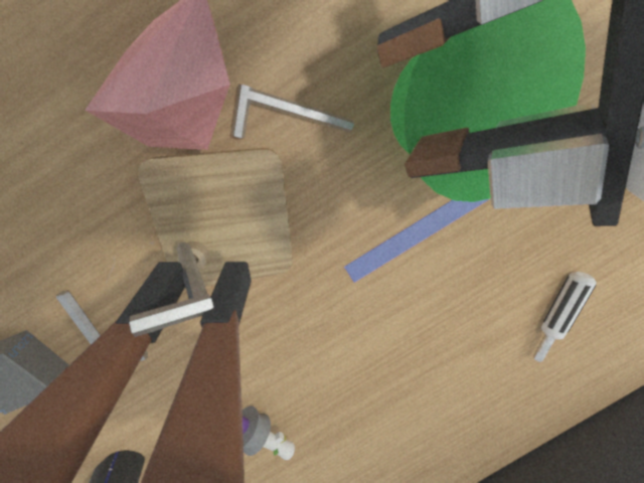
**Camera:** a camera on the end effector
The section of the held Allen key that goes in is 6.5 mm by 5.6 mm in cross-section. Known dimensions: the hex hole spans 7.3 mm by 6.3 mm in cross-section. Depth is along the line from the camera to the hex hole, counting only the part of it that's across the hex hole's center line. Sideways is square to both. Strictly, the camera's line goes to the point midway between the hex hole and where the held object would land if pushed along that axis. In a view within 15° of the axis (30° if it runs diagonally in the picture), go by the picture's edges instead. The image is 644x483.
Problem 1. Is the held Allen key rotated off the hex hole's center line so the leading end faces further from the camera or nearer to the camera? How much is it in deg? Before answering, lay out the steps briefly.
Leading end at (183, 247)
50 mm back along its center line: (198, 296)
If it were straight, that would be at (153, 311)
The difference has a component of 21.6 px nearer to the camera
At about 2.43 px/mm, that's 21.6 / 2.43 = 8.9 mm
Its tail end leans asin(8.9 / 50) = 10° that way, so its leading end points further from the camera
Final answer: 10° further
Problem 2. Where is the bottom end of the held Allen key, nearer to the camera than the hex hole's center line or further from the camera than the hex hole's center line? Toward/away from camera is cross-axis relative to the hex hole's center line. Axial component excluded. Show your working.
Leading end at (183, 247), hex hole at (191, 260)
Gap along the axis ≈ 2.9 mm
Pushed straight in, it lands at (184, 245)
Its miss has a component of 12.2 px nearer to the camera
Scale that way ≈ 1.75 px/mm
Offset = 12.2 / 1.75 = 7.0 mm
Final answer: nearer
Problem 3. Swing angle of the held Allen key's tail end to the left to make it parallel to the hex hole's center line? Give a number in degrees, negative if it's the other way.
13
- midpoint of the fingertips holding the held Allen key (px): (206, 271)
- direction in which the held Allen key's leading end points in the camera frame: [-0.50, -0.33, 0.80]
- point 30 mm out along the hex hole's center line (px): (179, 293)
